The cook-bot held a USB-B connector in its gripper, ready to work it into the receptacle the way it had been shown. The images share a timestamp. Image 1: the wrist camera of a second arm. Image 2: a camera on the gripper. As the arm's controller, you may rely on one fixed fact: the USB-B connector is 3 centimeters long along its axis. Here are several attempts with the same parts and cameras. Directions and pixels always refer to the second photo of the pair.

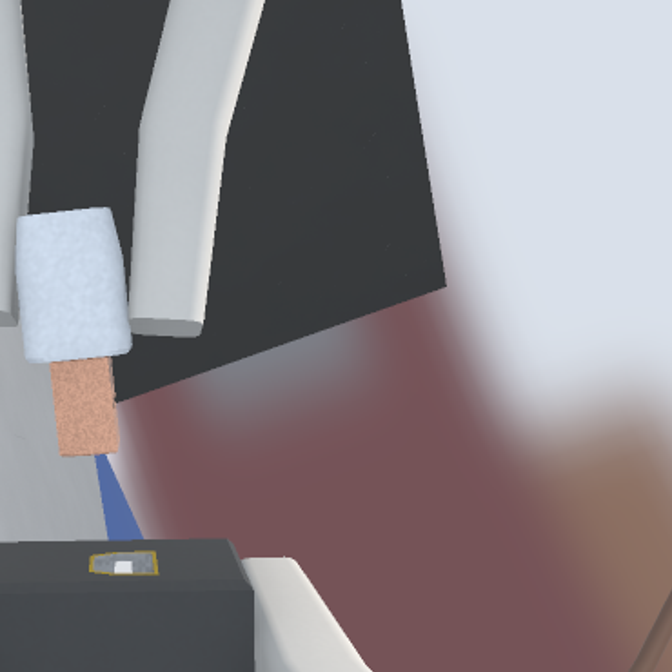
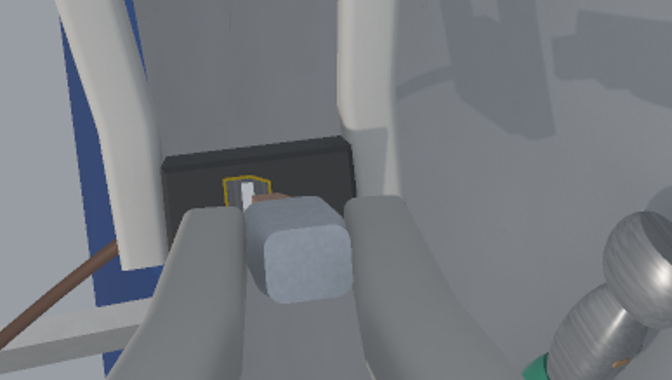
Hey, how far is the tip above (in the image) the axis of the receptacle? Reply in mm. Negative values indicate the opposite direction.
0.1
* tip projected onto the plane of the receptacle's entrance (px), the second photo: (270, 200)

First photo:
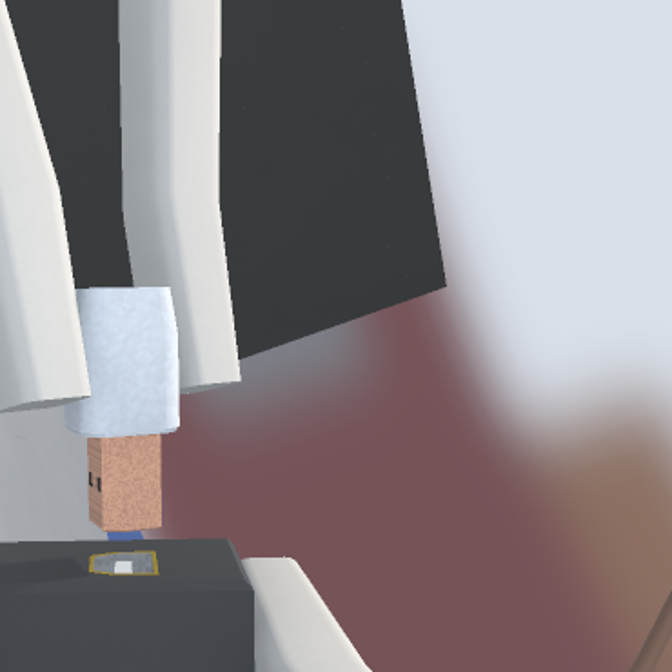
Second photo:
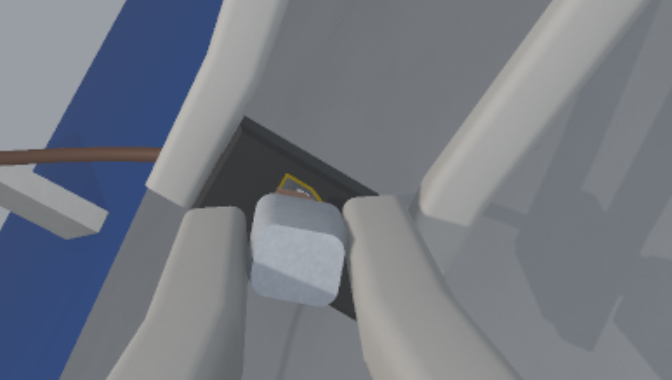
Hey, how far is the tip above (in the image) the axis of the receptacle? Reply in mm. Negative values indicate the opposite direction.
0.0
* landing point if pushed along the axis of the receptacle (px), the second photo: (294, 209)

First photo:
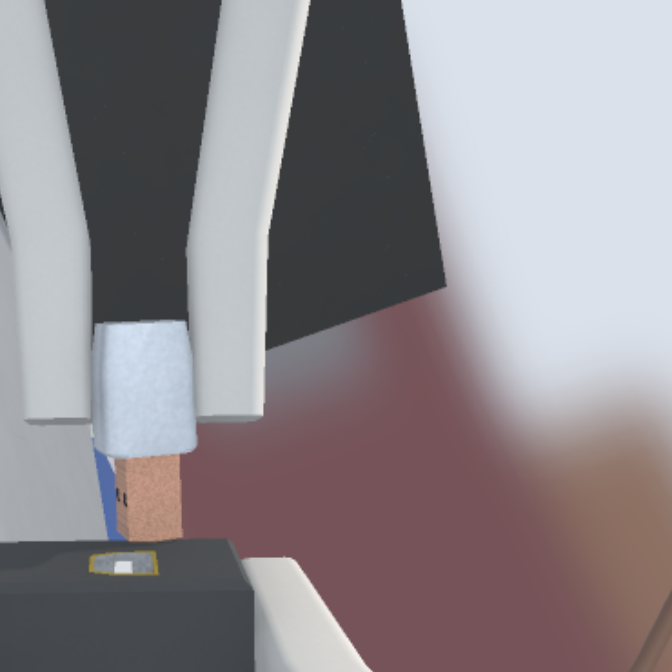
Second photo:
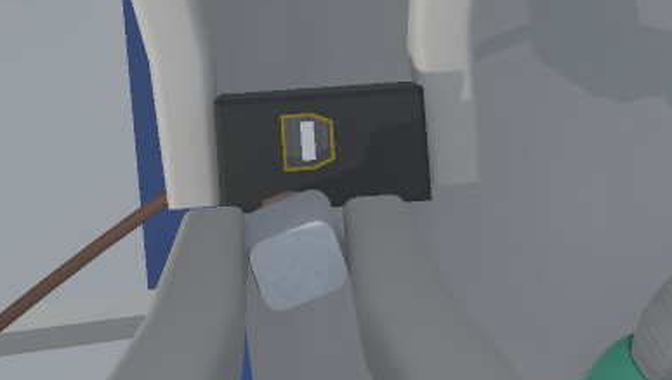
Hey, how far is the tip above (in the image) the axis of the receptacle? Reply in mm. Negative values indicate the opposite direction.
-12.1
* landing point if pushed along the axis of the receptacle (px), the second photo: (291, 215)

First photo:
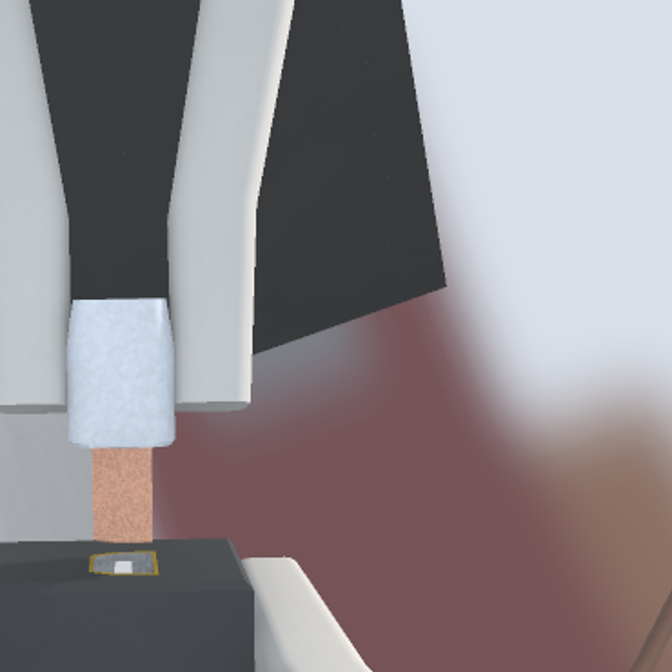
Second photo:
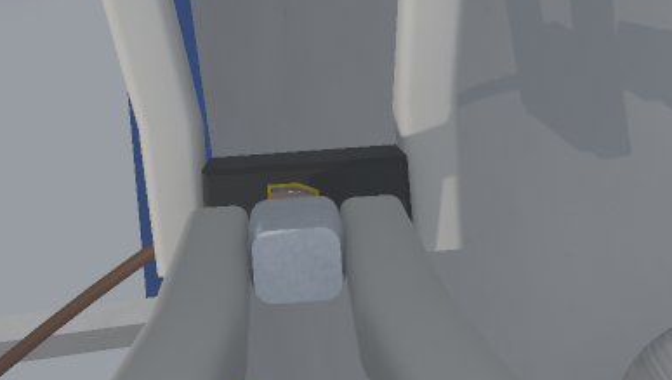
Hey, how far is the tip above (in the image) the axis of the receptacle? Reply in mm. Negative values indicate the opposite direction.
0.0
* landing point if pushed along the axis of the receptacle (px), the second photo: (294, 210)
